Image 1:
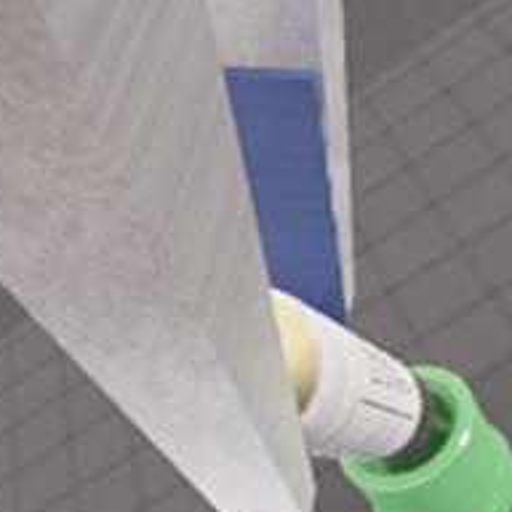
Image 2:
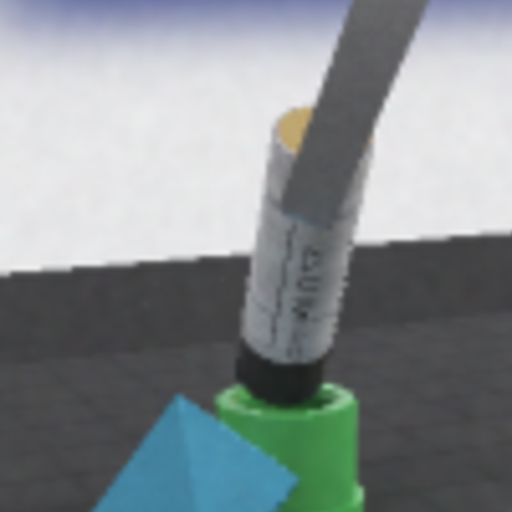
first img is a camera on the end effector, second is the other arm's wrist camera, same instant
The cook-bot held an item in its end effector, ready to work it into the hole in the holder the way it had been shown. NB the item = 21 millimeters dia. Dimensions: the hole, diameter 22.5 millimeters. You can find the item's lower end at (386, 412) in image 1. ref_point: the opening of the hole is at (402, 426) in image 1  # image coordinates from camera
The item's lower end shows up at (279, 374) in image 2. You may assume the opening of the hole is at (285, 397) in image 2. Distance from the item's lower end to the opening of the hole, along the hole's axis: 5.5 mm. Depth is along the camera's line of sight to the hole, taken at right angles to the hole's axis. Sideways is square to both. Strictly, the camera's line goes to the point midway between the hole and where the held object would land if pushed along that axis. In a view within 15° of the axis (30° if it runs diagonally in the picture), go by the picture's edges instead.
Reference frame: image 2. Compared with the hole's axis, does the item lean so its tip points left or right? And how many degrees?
Left, 8°
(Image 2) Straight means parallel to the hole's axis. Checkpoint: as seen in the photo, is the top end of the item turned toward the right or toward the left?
right
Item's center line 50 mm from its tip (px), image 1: (305, 386)
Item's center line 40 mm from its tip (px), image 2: (303, 246)
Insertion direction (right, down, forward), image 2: [0.02, 0.99, 0.15]
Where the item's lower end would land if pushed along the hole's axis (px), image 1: (397, 427)
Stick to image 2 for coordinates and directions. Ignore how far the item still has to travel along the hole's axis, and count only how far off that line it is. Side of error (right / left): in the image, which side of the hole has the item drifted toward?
Left
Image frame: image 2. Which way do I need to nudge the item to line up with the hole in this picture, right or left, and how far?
Right, 1.3 mm
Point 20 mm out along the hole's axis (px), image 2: (283, 314)
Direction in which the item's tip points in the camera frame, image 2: [-0.09, 0.76, 0.65]
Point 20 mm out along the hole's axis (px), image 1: (363, 370)
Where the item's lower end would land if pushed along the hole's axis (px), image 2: (279, 397)
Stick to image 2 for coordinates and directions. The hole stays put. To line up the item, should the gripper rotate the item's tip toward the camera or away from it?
Rotate the tip 32° toward the camera.
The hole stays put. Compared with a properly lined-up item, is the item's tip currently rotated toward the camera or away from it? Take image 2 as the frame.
The tip is rotated 32° away from the camera.
